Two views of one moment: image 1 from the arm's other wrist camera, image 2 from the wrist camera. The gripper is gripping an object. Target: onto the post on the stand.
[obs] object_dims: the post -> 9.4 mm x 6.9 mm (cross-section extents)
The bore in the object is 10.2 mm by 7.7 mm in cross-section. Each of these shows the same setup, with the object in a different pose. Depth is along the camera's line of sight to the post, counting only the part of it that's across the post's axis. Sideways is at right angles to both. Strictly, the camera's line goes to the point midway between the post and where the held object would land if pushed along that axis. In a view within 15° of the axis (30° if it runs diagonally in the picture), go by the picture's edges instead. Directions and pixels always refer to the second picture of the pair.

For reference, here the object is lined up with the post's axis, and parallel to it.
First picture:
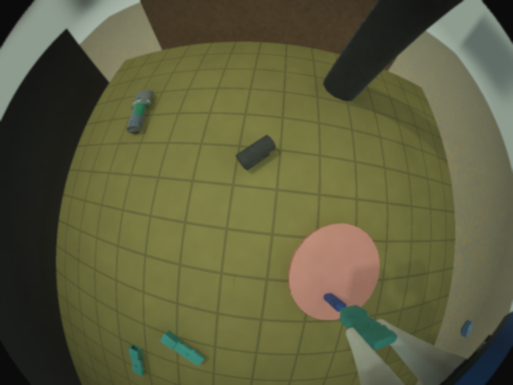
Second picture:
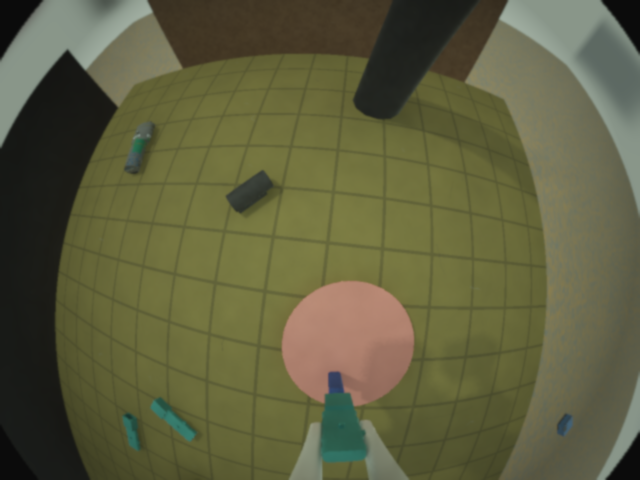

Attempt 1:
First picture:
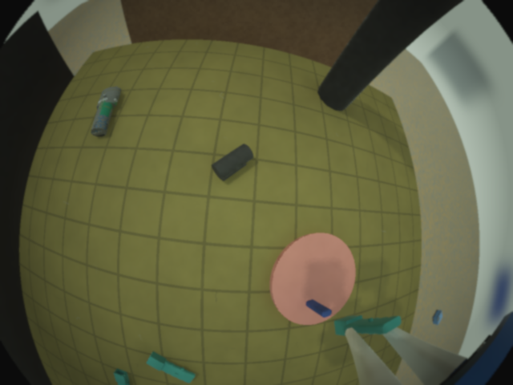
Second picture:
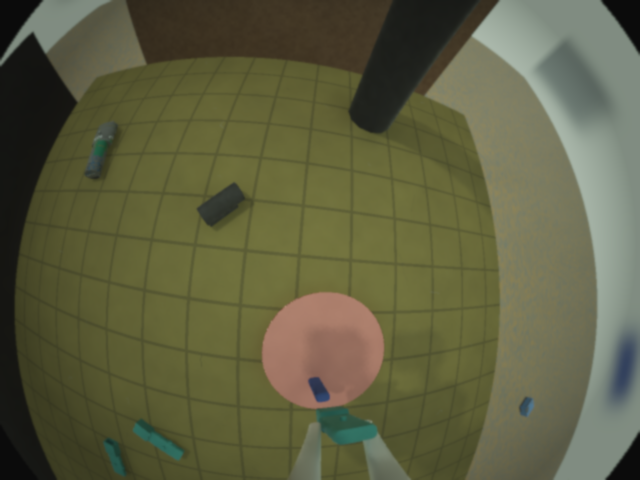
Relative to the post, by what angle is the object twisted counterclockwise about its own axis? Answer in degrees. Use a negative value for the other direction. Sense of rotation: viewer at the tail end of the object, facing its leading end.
-3
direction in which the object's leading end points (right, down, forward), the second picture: [-0.17, 0.56, 0.81]
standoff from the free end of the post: 24.2 mm

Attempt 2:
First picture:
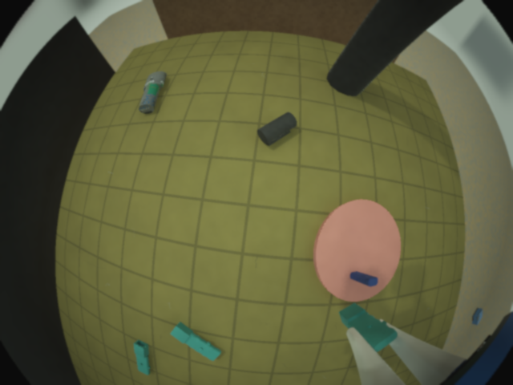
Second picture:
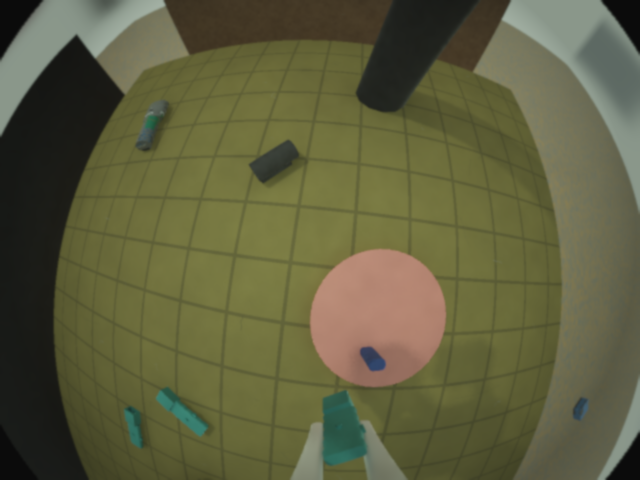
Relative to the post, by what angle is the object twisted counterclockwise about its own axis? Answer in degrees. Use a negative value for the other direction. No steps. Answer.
21
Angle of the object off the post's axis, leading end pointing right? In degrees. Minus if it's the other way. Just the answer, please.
0
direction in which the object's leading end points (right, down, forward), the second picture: [0.01, 0.22, 0.97]
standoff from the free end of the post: 0.2 mm

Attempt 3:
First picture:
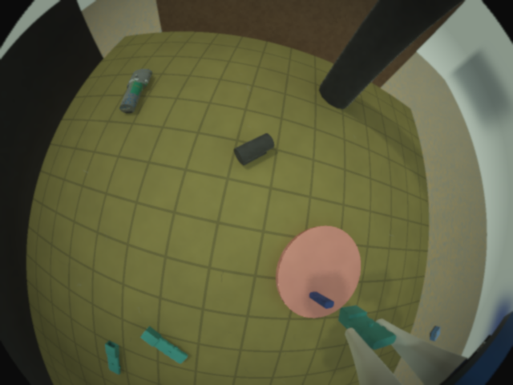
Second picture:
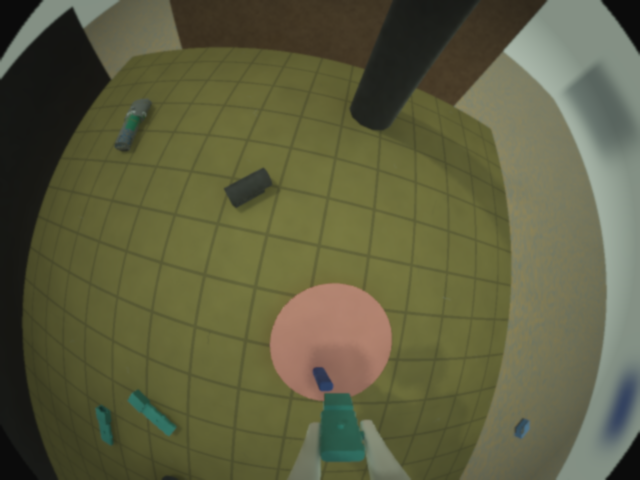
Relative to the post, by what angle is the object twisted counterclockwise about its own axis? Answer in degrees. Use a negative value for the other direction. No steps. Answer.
0
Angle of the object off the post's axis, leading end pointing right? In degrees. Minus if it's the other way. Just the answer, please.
9
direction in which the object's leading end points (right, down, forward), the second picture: [0.01, 0.22, 0.97]
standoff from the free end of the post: 23.8 mm

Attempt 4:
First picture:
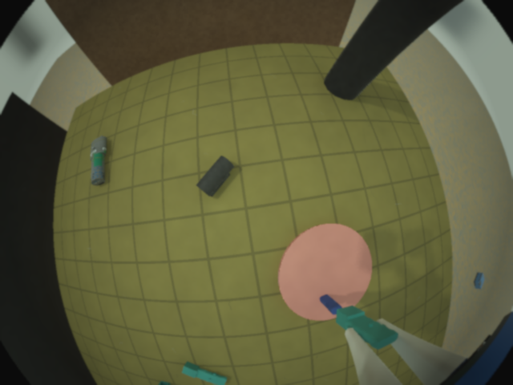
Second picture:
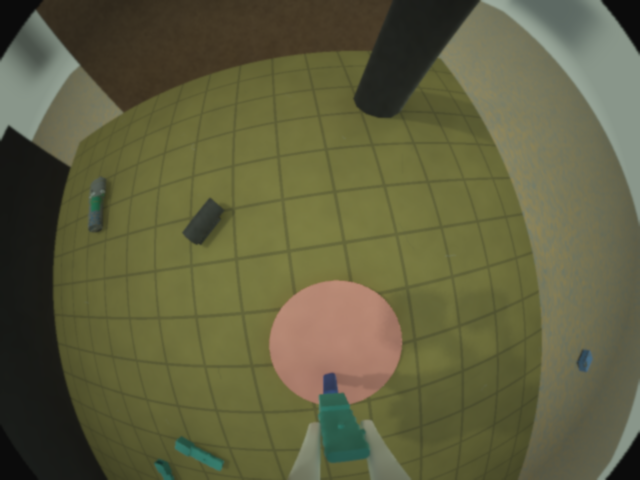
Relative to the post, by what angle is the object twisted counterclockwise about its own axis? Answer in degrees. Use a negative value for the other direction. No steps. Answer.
-16
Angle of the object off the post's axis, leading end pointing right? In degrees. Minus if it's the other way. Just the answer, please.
-5
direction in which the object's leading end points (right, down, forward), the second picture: [-0.09, 0.23, 0.97]
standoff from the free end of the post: 13.0 mm
